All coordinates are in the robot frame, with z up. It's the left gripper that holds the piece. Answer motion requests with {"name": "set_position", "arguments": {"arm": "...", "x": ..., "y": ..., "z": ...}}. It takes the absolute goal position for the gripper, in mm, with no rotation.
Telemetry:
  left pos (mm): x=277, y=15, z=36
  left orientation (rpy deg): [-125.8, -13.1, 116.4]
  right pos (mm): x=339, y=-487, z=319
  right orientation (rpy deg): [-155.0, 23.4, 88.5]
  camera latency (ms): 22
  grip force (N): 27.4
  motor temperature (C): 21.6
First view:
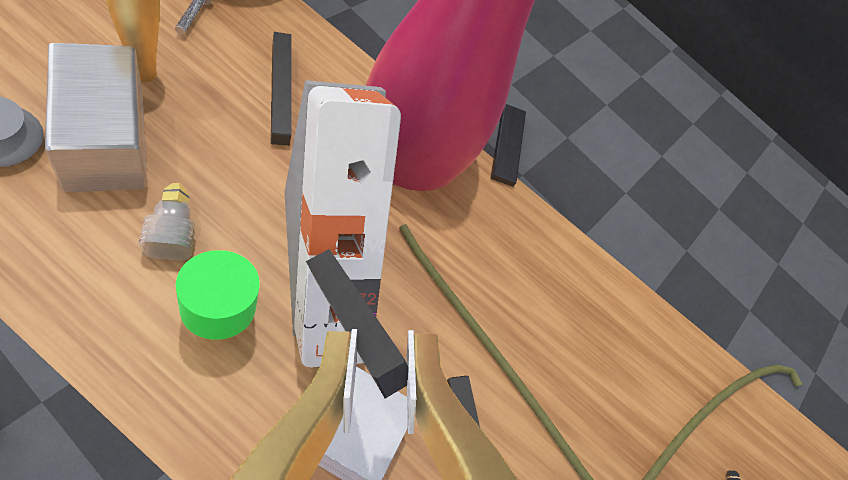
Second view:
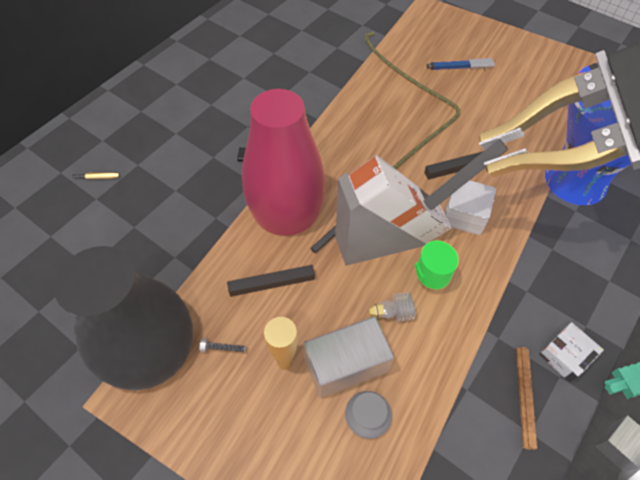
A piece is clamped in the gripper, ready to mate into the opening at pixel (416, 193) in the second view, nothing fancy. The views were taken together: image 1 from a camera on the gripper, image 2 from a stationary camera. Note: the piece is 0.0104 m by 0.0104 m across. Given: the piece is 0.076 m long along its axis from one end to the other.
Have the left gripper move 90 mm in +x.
{"name": "set_position", "arguments": {"arm": "left", "x": 367, "y": 15, "z": 36}}
